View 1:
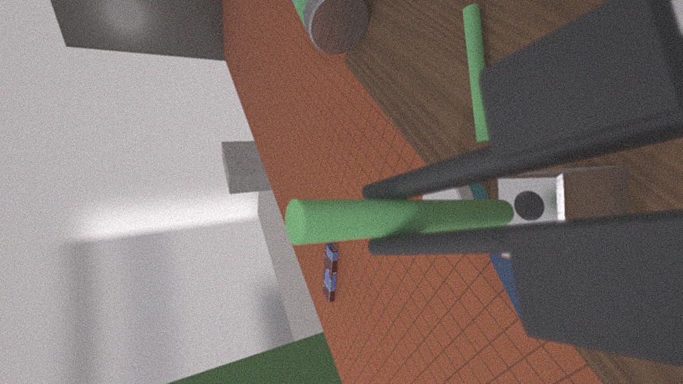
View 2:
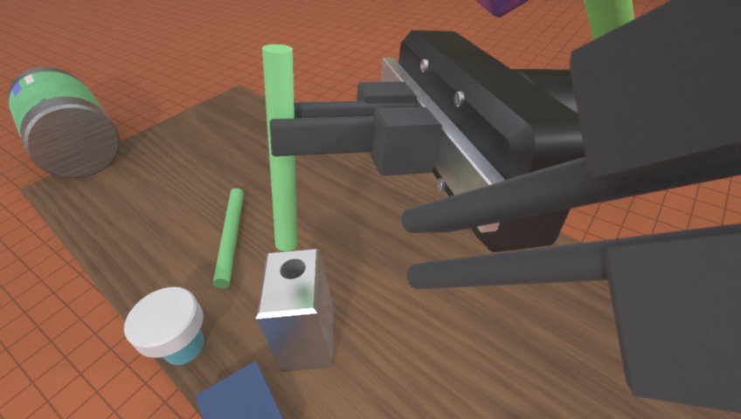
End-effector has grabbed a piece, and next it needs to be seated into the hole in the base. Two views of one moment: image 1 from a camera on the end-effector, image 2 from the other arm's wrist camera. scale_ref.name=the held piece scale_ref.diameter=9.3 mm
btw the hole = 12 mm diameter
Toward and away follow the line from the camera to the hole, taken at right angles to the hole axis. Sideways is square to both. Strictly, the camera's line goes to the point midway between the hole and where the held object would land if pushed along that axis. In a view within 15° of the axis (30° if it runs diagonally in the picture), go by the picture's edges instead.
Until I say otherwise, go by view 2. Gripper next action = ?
Swing the piece's back end 11 degrees left and 4 degrees toward the camera, pivoting on its leading end. Then push it straight in.
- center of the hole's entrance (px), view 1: [528, 205]
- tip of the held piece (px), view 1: [500, 212]
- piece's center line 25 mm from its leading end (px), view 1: [460, 214]
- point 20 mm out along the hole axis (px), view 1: [494, 212]
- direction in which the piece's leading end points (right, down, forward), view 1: [0.81, 0.02, 0.58]
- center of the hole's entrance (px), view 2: [292, 268]
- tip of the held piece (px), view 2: [286, 243]
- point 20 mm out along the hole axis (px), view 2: [283, 239]
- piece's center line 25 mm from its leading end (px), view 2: [284, 196]
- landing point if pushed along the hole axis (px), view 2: [294, 269]
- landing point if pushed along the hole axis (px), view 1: [530, 206]
